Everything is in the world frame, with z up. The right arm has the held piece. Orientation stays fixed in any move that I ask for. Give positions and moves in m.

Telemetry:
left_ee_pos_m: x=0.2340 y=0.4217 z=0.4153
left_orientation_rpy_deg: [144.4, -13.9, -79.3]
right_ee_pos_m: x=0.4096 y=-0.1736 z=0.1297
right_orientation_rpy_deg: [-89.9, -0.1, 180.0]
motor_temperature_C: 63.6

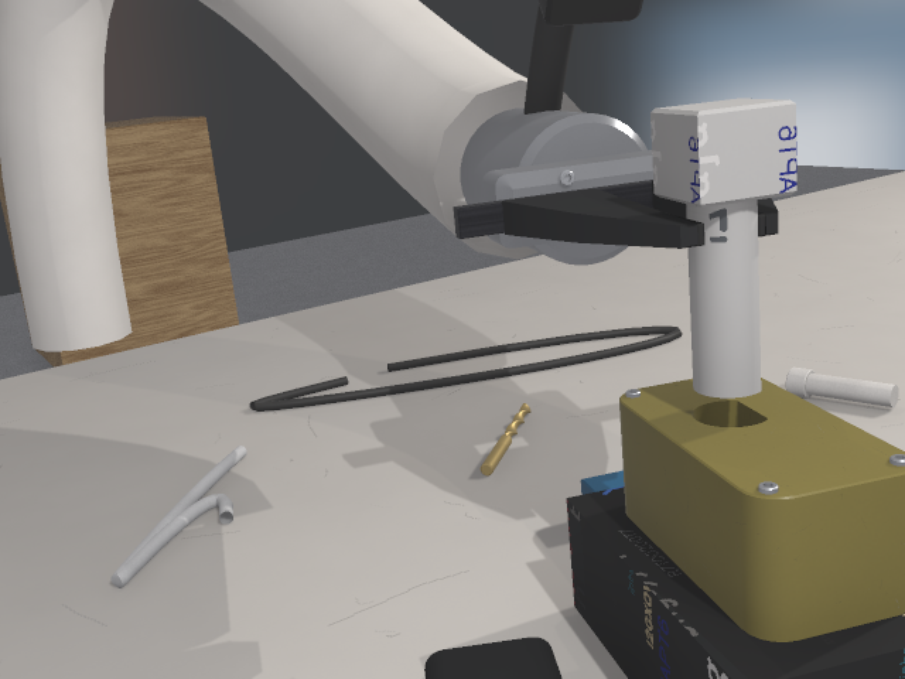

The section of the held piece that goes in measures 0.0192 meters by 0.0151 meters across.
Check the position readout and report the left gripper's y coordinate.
0.4217

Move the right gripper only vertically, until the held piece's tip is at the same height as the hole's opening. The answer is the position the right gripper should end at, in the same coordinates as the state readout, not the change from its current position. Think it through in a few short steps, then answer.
Now at x=0.4096 y=-0.1736 z=0.1297
Move by x=0.0000 y=0.0000 z=-0.0077
x: 0.4096 + 0.0000 = 0.4096
y: -0.1736 + 0.0000 = -0.1736
z: 0.1297 - 0.0077 = 0.1220
Answer: x=0.4096 y=-0.1736 z=0.1220
